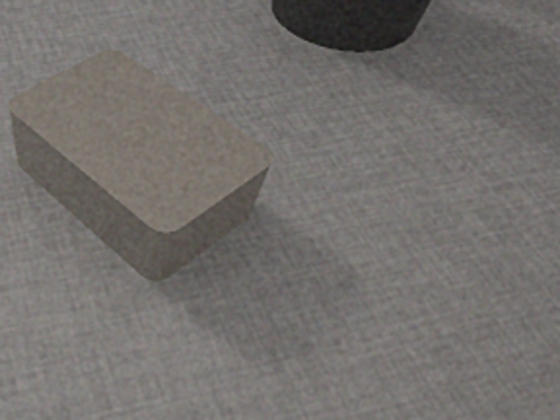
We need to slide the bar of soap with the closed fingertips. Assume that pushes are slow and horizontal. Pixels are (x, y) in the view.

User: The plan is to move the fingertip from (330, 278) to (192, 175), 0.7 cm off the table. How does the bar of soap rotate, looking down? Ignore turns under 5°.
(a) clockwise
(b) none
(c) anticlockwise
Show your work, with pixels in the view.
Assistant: In the view, it goes mostly left.
The center of mass is at (132, 158). Projected to the push's height, it's at (131, 170).
The push's line passes above the center of mass.
Pushing left, above the center of mass, turns it counterclockwise.
Answer: c
